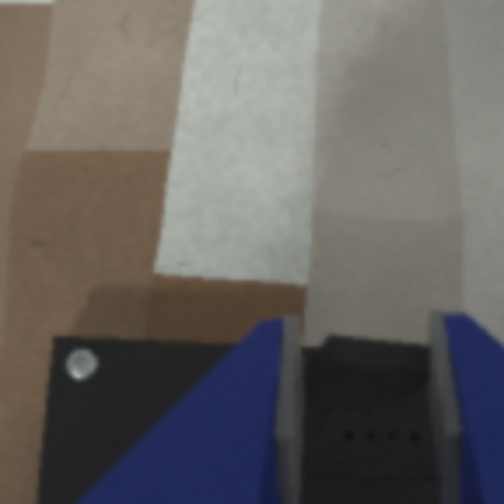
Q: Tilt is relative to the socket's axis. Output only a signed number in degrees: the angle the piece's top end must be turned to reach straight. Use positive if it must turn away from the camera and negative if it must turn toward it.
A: -4
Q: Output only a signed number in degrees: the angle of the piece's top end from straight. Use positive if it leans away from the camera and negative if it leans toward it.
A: 4
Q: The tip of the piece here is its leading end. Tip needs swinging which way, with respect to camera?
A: Away from the camera.
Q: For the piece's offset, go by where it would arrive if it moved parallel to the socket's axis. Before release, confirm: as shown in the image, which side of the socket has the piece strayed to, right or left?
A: Left
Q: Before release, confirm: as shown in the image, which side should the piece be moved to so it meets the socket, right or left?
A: Right
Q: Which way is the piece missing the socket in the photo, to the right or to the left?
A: It's missing it to the left.
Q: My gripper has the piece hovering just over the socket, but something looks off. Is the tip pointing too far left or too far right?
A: Too far left.
